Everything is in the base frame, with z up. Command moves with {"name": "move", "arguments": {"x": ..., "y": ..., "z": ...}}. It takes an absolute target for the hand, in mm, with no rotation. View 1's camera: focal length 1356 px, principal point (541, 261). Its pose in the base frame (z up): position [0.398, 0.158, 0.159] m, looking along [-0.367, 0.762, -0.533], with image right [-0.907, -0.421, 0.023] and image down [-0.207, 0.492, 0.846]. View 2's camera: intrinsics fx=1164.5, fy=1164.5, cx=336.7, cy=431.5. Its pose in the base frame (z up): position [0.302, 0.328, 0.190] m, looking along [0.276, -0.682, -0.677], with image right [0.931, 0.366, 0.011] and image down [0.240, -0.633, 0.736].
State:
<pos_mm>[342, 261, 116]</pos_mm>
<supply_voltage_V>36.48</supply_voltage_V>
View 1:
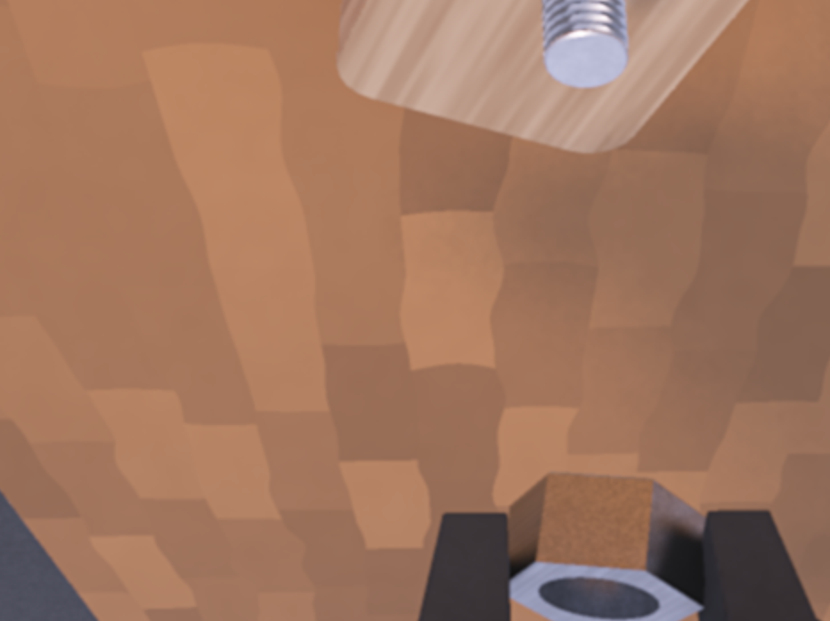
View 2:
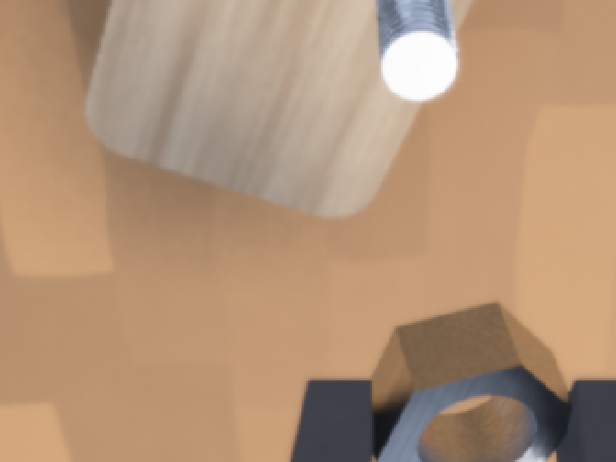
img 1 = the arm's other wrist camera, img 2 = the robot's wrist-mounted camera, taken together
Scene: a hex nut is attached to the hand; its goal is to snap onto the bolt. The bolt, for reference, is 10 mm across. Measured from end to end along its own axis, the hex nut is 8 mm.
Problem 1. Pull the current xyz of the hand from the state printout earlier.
[342, 261, 116]
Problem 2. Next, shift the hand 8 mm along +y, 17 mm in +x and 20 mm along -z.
{"name": "move", "arguments": {"x": 359, "y": 269, "z": 96}}
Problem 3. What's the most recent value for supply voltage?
36.48 V
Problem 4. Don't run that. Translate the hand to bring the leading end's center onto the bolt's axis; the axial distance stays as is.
{"name": "move", "arguments": {"x": 342, "y": 261, "z": 116}}
